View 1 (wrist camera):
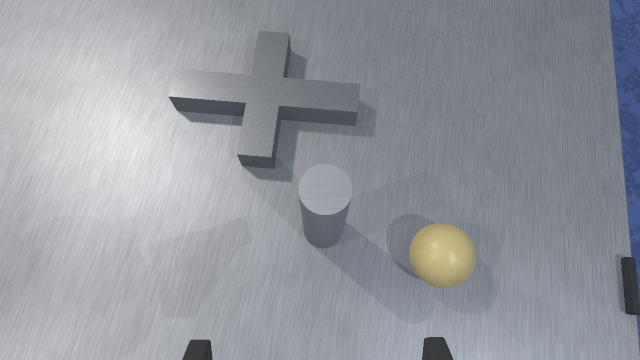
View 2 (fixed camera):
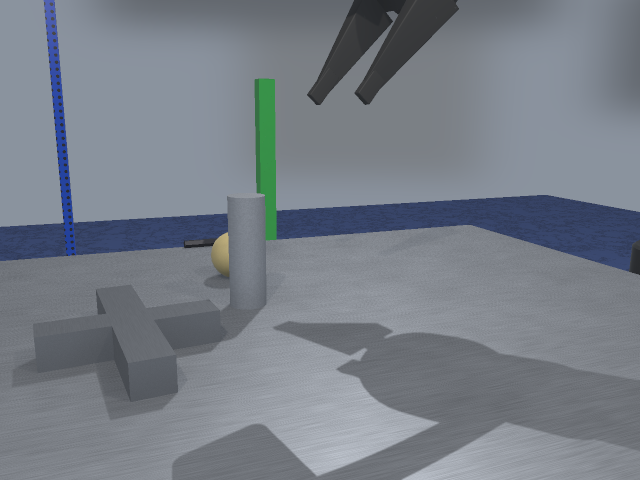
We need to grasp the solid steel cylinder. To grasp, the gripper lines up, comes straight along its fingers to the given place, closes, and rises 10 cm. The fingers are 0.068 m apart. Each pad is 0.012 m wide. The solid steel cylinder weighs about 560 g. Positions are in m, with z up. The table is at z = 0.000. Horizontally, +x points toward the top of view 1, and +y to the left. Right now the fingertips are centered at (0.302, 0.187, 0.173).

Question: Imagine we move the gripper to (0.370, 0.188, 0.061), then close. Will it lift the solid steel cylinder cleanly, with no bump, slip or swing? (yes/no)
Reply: no

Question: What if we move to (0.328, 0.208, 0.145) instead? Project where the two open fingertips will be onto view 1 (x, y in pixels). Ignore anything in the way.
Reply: (183, 285) and (349, 283)

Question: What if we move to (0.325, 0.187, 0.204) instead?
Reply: (193, 271) and (441, 269)

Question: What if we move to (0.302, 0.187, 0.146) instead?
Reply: (229, 353) and (405, 352)

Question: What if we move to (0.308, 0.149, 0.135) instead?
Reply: (327, 335) and (489, 334)
